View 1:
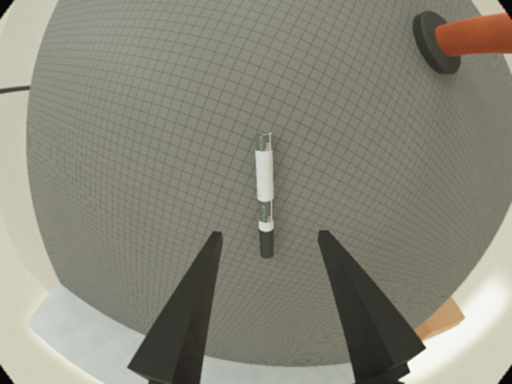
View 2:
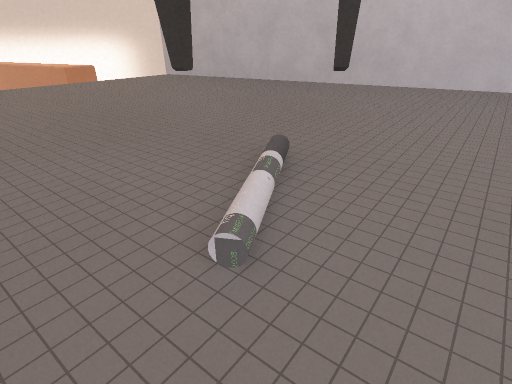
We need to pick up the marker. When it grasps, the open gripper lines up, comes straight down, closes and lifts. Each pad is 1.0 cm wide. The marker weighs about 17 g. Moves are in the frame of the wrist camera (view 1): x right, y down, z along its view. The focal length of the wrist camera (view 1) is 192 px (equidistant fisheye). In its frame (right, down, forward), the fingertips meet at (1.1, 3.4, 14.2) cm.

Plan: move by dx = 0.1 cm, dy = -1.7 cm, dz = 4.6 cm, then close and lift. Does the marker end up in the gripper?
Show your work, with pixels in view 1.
Open fingertips: (231, 208) and (305, 208)
Their height above the table: 1.8 cm
Way in: clear.
Between the pads: nothing. They close 0.2 cm short of it.
Answer: No
